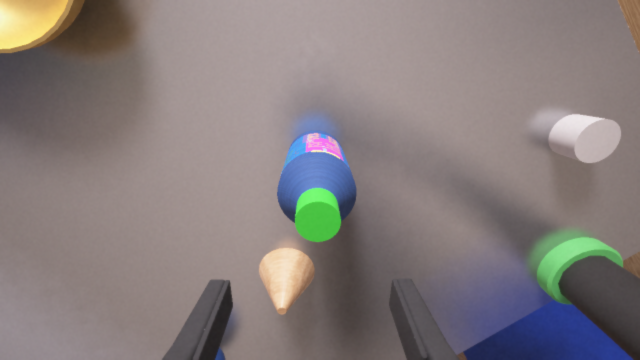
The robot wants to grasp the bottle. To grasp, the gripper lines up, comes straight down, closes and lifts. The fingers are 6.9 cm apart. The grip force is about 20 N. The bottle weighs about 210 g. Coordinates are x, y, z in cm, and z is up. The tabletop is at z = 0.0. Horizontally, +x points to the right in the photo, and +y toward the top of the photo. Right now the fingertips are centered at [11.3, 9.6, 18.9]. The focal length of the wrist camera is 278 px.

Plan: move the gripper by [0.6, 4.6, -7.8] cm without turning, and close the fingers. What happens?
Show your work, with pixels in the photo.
Open fingertips: [265, 144] and [373, 145]
Their height above the table: 11.0 cm
Way in: clear.
Between the pads: nothing. They close 1.8 cm to the side of it.
Answer: The fingers miss it, and close on air.

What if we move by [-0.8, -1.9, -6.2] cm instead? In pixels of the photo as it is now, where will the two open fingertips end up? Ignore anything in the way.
[248, 246] and [351, 246]

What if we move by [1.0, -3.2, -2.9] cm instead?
[270, 299] and [390, 298]

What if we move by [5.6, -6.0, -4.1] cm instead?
[345, 317] and [450, 316]

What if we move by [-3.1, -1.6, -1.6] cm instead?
[183, 295] and [319, 294]
